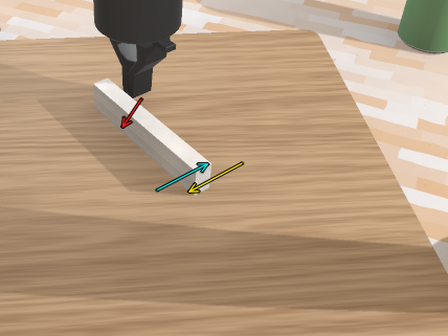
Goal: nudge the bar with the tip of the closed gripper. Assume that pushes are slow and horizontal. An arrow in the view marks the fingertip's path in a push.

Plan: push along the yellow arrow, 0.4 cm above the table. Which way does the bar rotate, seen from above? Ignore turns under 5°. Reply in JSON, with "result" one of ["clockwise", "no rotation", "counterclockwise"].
{"result": "clockwise"}
